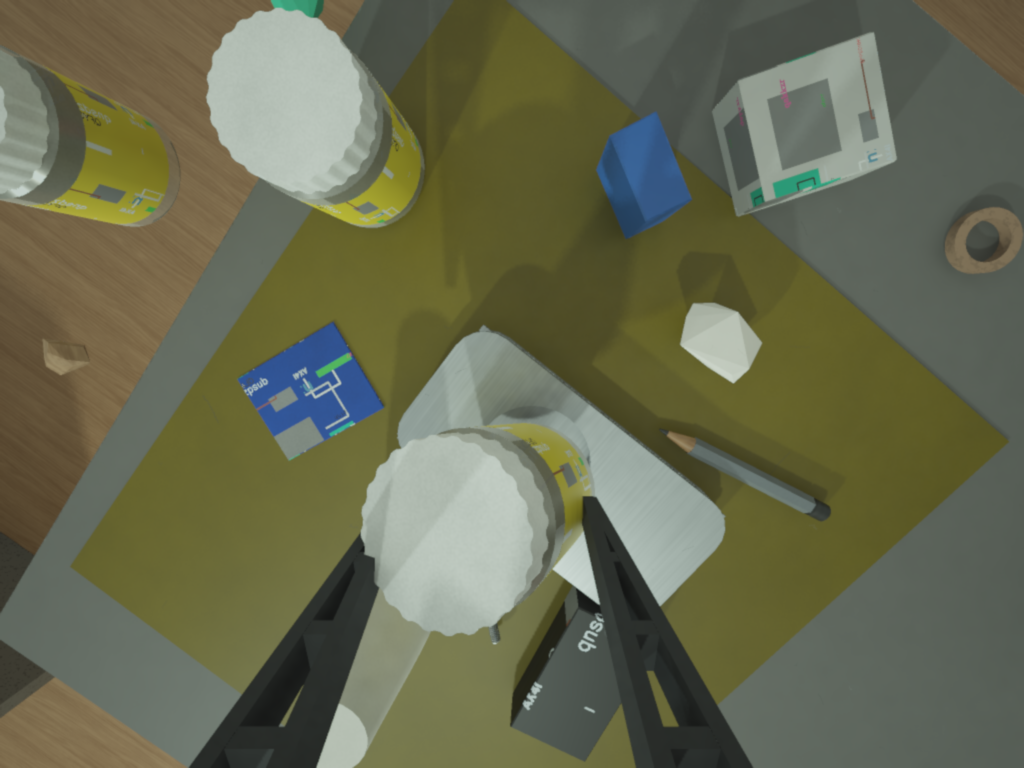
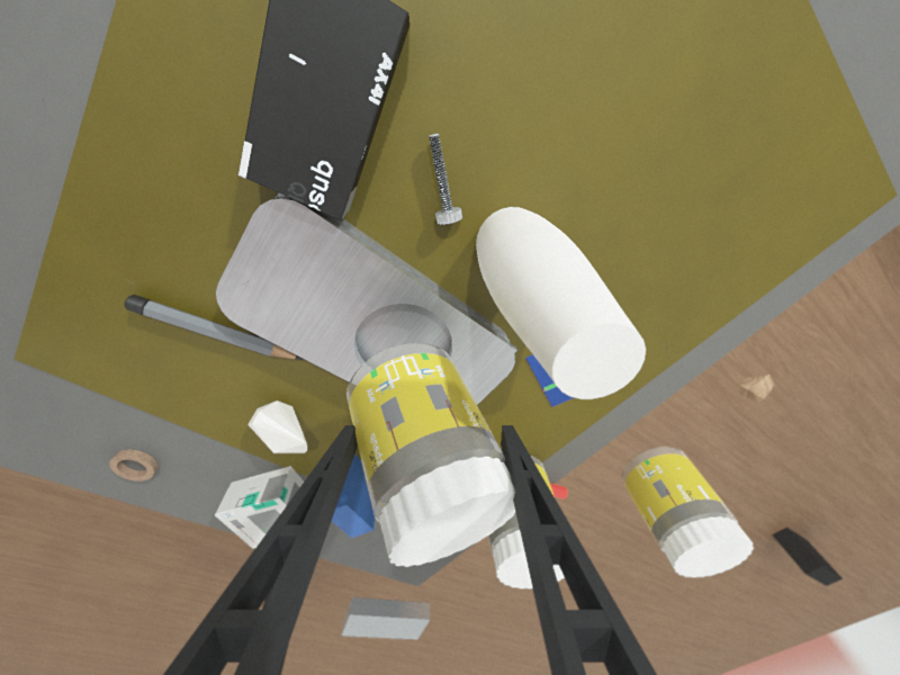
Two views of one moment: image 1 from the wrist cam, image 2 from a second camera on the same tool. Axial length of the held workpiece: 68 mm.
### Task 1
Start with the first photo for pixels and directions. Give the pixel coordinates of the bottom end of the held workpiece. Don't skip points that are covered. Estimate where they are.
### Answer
[531, 487]

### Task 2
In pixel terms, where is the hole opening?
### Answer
[532, 462]

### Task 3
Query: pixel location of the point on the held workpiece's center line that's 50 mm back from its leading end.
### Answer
[472, 517]

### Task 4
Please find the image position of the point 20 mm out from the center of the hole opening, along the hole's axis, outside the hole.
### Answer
[531, 479]

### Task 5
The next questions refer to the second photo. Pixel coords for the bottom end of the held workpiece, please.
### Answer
[401, 380]

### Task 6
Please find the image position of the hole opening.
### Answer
[403, 347]

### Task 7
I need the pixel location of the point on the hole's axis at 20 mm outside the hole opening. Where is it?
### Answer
[402, 370]

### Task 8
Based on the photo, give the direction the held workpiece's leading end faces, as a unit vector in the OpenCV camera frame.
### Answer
[-0.36, -0.65, 0.67]

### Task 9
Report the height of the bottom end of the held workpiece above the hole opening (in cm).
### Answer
2.80 cm

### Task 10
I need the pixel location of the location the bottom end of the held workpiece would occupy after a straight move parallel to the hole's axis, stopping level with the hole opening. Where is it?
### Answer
[403, 347]

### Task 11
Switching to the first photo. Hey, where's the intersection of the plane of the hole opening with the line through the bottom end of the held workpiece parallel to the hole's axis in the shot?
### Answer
[532, 463]

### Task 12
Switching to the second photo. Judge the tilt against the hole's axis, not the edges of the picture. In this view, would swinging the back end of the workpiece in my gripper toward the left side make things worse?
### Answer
No

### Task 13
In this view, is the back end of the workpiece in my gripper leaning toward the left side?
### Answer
No

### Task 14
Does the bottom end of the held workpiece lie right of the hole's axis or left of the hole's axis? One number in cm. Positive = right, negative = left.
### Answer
-0.01

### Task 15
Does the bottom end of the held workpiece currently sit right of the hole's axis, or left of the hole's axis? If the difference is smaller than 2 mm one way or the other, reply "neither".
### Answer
neither

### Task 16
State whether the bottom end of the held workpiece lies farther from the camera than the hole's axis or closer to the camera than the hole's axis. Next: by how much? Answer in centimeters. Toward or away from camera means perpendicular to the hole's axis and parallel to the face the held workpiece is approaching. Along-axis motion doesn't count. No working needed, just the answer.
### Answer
Closer, 0.03 cm

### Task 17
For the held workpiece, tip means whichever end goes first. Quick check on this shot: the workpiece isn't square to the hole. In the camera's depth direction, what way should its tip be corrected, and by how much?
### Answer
Away from the camera, 10°

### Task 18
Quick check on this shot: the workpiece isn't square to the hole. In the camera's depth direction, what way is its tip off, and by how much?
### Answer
Toward the camera, 10°

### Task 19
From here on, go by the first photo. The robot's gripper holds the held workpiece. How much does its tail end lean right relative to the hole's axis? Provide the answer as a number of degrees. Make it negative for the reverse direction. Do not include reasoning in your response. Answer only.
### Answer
-18

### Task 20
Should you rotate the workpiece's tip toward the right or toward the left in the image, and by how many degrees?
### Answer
Toward the left, 18°
